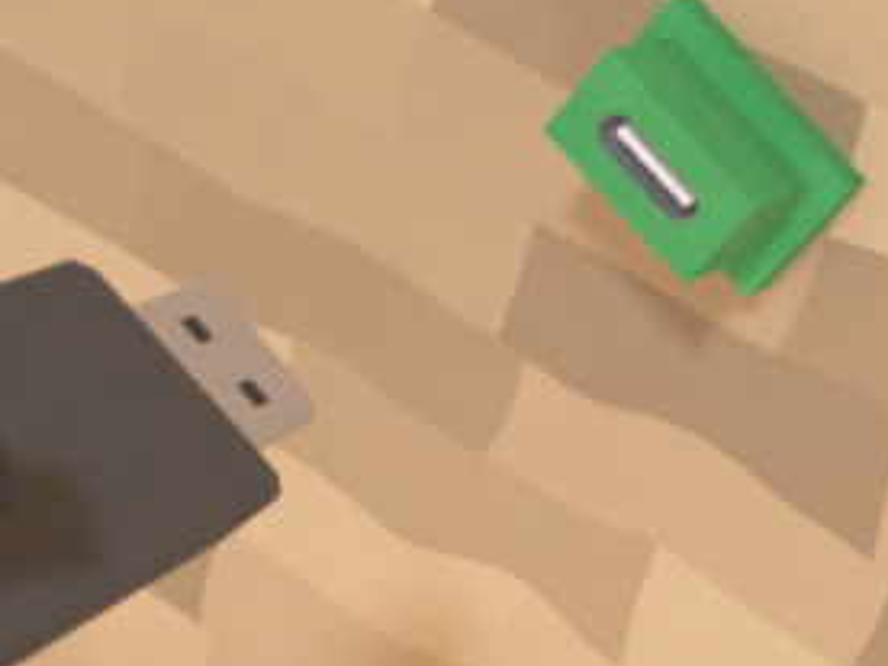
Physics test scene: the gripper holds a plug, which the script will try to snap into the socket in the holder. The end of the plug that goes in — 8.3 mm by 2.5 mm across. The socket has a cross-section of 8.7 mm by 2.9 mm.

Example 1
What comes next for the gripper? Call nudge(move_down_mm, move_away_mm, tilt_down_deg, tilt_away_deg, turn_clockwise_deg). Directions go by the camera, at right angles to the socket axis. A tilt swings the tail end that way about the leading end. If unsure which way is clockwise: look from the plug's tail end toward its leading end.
nudge(-3.1, 0.8, -4, 8, -9)
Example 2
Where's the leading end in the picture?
(251, 354)
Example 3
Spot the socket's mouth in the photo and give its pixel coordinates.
(647, 168)
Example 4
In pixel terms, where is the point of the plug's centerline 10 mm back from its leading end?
(107, 422)
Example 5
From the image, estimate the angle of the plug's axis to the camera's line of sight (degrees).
38
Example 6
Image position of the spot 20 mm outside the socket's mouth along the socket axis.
(451, 226)
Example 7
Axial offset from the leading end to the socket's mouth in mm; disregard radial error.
37.5 mm
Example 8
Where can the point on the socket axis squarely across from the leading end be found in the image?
(210, 297)
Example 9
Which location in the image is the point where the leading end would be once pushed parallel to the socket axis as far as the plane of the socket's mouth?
(675, 210)
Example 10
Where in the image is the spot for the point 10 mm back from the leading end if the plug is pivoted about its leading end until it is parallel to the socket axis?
(73, 415)
